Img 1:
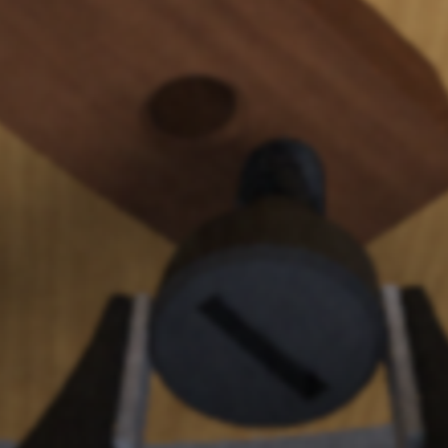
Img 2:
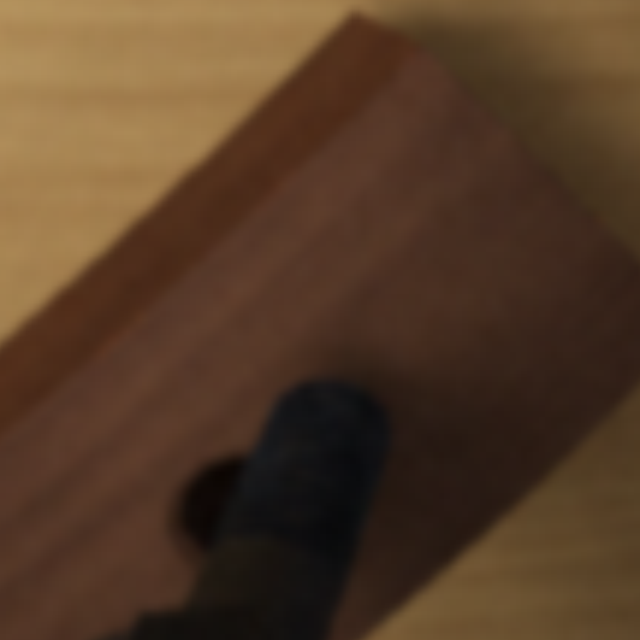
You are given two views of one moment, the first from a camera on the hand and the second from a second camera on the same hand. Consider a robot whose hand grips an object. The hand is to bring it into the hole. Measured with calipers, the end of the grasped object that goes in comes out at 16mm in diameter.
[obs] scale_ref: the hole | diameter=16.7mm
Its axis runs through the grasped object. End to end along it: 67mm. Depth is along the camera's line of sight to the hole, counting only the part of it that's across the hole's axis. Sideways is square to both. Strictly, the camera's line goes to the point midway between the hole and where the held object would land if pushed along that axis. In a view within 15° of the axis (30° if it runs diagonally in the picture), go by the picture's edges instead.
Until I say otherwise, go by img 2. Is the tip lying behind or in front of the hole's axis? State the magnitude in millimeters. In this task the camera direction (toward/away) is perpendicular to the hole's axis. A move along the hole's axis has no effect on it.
12.4 mm in front

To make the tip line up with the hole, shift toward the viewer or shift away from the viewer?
away

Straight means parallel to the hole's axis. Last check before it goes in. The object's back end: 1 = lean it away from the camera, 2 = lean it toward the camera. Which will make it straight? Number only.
2

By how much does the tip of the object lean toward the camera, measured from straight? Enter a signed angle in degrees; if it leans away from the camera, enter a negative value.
6°

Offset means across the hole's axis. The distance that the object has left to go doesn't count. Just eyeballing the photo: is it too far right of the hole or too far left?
It's too far right.

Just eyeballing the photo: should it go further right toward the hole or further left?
It should go further left.

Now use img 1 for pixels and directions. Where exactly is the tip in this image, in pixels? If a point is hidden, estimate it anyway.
x=283, y=172

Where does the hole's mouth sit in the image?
x=193, y=114

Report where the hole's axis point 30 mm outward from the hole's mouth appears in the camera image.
x=214, y=228

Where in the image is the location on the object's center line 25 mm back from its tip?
x=278, y=224

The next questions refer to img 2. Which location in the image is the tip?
x=332, y=423

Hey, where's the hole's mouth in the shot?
x=244, y=514

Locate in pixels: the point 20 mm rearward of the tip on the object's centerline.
x=294, y=525

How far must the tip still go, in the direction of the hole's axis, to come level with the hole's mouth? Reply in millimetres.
7.8 mm

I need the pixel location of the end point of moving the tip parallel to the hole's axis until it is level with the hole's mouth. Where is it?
x=320, y=399

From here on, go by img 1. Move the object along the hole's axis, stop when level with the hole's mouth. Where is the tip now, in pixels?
x=276, y=146

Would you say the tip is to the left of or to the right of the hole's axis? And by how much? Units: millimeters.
13.9 mm right

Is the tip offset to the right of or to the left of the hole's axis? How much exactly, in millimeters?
13.9 mm right
